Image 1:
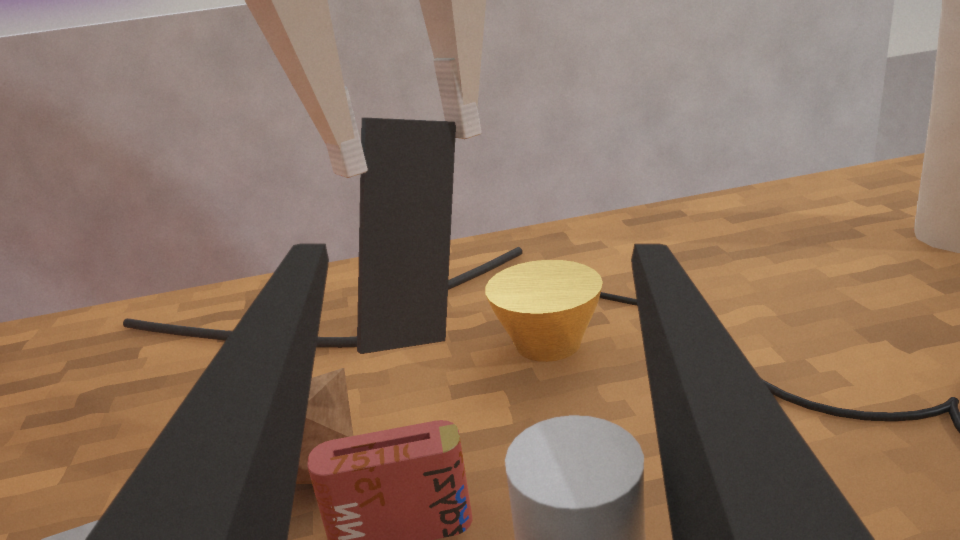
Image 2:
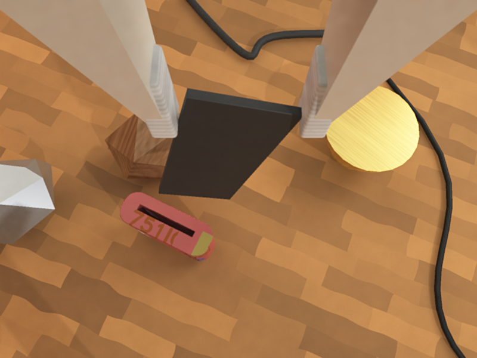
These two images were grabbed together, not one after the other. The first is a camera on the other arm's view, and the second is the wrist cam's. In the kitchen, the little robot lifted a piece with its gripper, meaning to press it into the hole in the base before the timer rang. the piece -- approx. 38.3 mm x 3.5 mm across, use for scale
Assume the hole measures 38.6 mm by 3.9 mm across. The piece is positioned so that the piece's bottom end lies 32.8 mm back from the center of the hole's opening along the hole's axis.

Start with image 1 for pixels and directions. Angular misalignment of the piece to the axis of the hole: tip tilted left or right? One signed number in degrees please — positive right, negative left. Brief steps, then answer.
Tip at [402, 346]
50 mm back along its center line: [406, 223]
If it were straight, that would be at [381, 231]
The difference has a component of 27.9 px right
At about 2.65 px/mm, that's 27.9 / 2.65 = 10.5 mm
Its top leans asin(10.5 / 50) = 12° that way, so its tip points left
Answer: -12

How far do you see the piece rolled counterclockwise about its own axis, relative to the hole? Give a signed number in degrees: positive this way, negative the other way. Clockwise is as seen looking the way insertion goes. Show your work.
Across its tip, its midline runs from [358, 353] to [443, 340]
Matched to the hole, that would run from [354, 346] to [449, 346]
So it's rolled about 26° counterclockwise
Answer: 26

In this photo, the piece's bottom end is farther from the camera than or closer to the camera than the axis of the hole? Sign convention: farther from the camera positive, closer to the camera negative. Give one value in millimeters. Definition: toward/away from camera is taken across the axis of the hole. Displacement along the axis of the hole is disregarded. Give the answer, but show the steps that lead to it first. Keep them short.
Image 1: tip at [402, 346], hole at [381, 444]
Image 2: tip at [195, 193], hole at [165, 220]
Let g be the gap along the axis, d the offset away from image 1's camera, and s the offset to the right in image 1
s ≈ 15.8 mm
In image 1 it looks 35.3 mm out along the axis: 0.8 g + 0.61 d - 0.02 s = 35.3
In image 2 it looks 20.8 mm across the axis (right is positive): 0.91 d + 0.41 s = 20.8
Solving: g = 32.5 mm, d = 15.7 mm
Answer: 15.7

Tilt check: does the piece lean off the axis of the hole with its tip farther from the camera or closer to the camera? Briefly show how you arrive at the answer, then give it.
If it were straight, the piece would be seen about 60° from end-on
It's seen about 71° from end-on
Its top leans 71 - 60 = 11° farther from the camera, so its tip points closer to the camera
Answer: closer
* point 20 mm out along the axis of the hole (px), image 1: [372, 403]
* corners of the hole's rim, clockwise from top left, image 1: [333, 450], [429, 432], [429, 438], [332, 456]
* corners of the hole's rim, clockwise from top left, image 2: [139, 204], [195, 231], [192, 237], [136, 209]
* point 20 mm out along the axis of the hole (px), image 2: [159, 214]
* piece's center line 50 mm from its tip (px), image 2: [217, 154]
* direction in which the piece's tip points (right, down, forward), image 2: [-0.29, 0.36, 0.89]
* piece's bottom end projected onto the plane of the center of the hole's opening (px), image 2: [199, 206]
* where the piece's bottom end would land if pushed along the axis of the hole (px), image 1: [414, 412]
